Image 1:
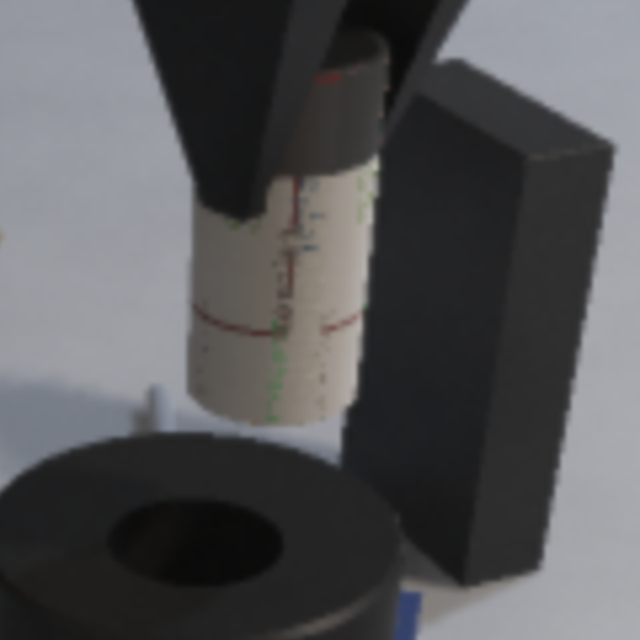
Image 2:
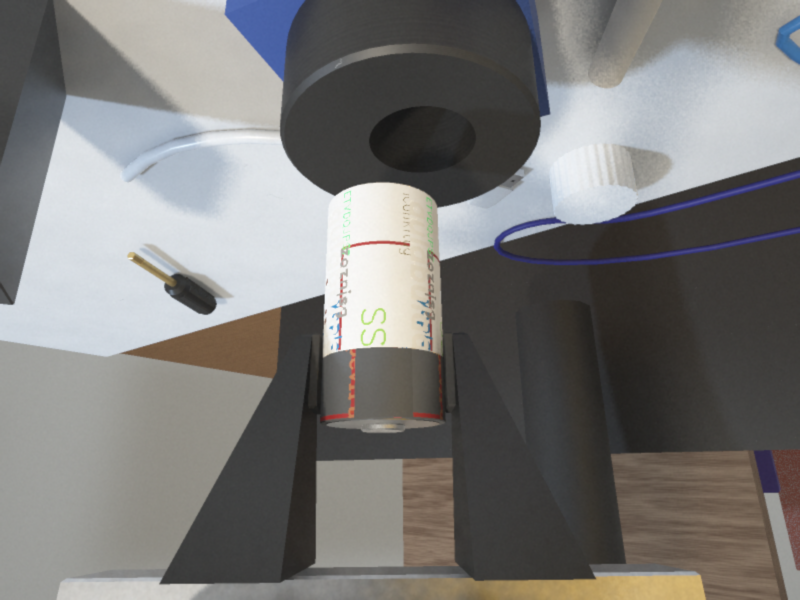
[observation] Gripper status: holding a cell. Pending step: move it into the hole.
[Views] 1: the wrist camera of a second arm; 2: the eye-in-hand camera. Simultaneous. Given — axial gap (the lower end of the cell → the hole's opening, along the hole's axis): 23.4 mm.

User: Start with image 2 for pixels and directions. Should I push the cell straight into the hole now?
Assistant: No. Move the cell 0.0101 m to the right and 0.0059 m away from the viewer. Then slide it straight in.
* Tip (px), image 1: (270, 390)
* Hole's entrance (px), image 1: (195, 541)
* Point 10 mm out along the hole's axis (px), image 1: (198, 484)
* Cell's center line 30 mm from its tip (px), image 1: (283, 191)
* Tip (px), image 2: (383, 210)
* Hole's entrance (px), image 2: (422, 142)
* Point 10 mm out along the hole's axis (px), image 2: (423, 175)
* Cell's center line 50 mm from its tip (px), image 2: (383, 424)
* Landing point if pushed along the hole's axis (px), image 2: (383, 129)
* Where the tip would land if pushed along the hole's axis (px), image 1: (261, 527)
